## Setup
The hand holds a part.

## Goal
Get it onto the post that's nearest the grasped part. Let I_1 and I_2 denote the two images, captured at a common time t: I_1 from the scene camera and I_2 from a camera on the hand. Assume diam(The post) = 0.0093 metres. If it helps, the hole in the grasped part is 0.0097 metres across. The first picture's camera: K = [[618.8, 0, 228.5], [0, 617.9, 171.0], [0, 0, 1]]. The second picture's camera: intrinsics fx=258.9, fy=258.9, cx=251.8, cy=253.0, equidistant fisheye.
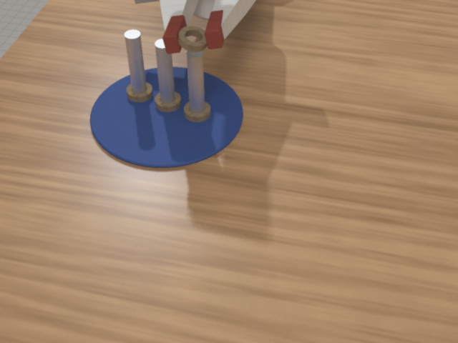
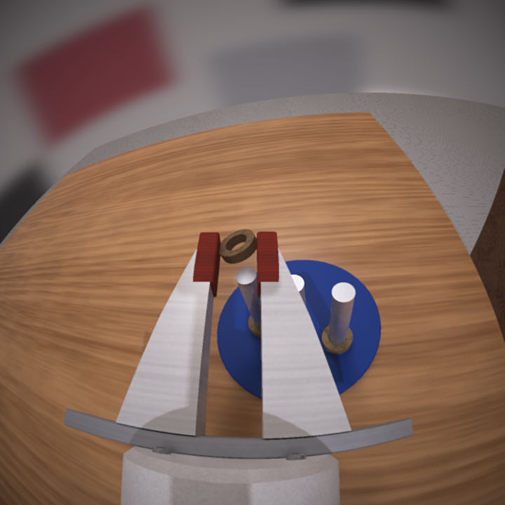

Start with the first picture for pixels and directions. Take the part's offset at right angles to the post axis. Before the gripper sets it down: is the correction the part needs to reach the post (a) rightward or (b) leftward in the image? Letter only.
a
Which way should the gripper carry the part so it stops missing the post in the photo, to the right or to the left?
It should carry it to the right.
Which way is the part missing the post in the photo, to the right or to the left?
It's missing it to the left.
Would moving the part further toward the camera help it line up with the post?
No
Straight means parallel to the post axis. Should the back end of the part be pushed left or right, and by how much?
Left, 11°
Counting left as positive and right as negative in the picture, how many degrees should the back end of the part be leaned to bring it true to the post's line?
11°
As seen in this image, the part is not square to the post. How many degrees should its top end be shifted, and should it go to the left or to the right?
11 degrees, to the left
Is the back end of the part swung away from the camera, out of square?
No
